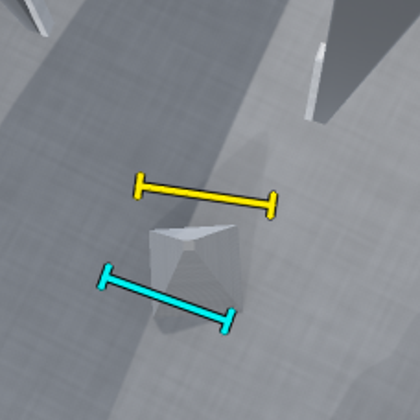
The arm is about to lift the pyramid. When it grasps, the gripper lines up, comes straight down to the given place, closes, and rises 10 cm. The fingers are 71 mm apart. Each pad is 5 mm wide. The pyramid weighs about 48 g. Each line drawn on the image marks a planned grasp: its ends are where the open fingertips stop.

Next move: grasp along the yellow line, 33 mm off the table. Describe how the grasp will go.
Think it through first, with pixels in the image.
Open fingertips: (139, 185) and (271, 205)
Way in: clear.
Between the pads: nothing. They close 18 mm to the side of it.
Answer: The fingers miss it, and close on air.
